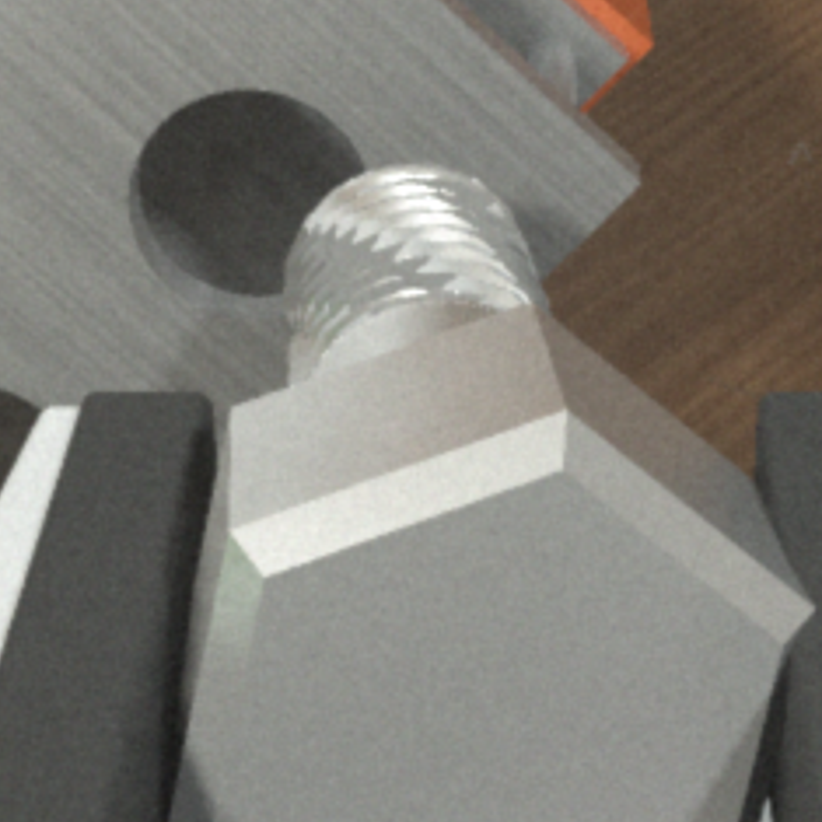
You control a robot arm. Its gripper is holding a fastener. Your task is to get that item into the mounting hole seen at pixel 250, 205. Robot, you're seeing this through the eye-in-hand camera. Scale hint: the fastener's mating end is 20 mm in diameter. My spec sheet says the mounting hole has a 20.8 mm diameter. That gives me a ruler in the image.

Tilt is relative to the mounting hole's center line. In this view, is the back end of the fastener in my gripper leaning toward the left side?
No

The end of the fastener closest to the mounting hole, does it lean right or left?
It leans left.

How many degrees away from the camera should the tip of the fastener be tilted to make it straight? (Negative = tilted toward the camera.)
-3°

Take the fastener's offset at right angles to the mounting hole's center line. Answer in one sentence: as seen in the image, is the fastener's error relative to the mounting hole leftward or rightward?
Its error is rightward.

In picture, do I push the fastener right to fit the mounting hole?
No
